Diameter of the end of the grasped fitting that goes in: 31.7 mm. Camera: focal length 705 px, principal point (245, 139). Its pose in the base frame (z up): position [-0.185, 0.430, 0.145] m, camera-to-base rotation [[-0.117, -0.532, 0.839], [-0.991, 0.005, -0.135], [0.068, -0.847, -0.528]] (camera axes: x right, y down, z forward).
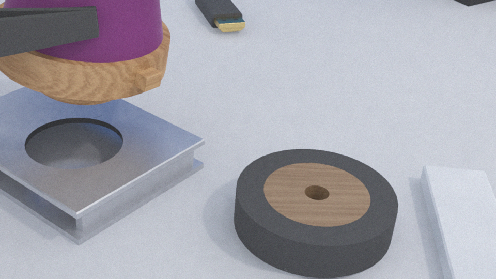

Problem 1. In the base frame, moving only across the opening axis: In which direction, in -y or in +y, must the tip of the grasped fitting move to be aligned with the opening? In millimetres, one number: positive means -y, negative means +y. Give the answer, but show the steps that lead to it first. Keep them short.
Move right ≈ -2.9 mm, along [0.11, -0.99, 0.00]
Move away from the camera ≈ -14.9 mm, along [0.99, 0.11, 0.00]
y: -2.9 × -0.99 + -14.9 × 0.11 = 1.2 mm
So: -1.2

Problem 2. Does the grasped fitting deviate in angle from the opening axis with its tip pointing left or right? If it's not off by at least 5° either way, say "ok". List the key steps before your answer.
Tip at (79, 82)
10 mm back along its center line: (81, 57)
If it were straight, that would be at (77, 56)
The difference has a component of 3.7 px right
At about 2.99 px/mm, that's 3.7 / 2.99 = 1.2 mm
Its back end leans asin(1.2 / 10) = 7° that way, so its tip points left
So: Left

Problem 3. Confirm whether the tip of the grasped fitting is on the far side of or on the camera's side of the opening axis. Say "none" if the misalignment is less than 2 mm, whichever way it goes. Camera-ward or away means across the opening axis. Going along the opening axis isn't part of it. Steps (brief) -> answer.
Tip at (79, 82), opening at (74, 141)
Gap along the axis ≈ 14.8 mm
Pushed straight in, it lands at (81, 119)
Its miss has a component of 22.0 px away from the camera
Scale that way ≈ 1.47 px/mm
Offset = 22.0 / 1.47 = 15.0 mm
So: Far side

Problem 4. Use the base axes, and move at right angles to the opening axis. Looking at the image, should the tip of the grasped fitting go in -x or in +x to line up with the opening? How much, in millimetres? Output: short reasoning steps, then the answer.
Move right ≈ -2.9 mm, along [0.11, -0.99, 0.00]
Move away from the camera ≈ -14.9 mm, along [0.99, 0.11, 0.00]
x: -2.9 × 0.11 + -14.9 × 0.99 = -15.1 mm
So: -x, 15.1 mm

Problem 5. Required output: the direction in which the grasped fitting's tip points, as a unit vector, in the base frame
[0.02, 0.13, -0.99]

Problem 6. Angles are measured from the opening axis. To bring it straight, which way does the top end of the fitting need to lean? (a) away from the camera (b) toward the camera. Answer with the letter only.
a

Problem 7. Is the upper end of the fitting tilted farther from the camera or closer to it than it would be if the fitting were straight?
closer

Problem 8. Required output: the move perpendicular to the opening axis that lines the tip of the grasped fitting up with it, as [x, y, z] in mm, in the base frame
[-15.2, 1.2, 0.0]

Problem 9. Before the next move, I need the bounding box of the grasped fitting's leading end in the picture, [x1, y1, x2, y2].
[34, 62, 122, 105]

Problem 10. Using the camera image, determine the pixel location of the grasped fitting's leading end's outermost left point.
(34, 80)

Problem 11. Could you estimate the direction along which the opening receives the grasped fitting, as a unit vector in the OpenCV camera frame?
[-0.07, 0.85, 0.53]
